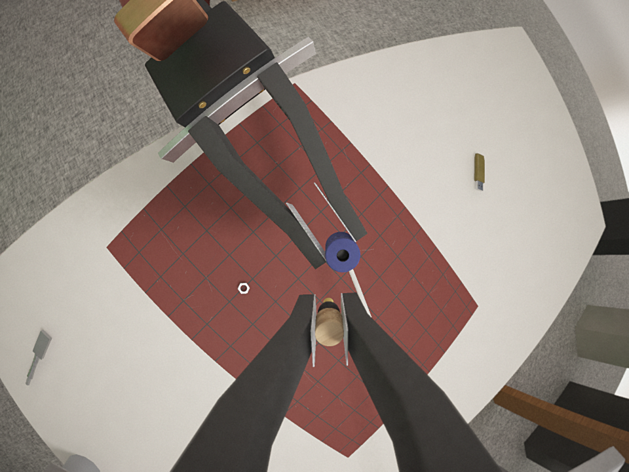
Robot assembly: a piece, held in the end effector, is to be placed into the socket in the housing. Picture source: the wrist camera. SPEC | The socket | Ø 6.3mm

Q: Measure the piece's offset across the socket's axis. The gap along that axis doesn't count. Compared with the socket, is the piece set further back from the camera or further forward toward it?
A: Further back
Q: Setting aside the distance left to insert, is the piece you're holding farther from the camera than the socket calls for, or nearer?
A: Farther
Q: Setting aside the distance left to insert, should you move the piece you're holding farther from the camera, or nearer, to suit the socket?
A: Nearer
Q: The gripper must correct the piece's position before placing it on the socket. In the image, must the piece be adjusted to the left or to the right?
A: To the right
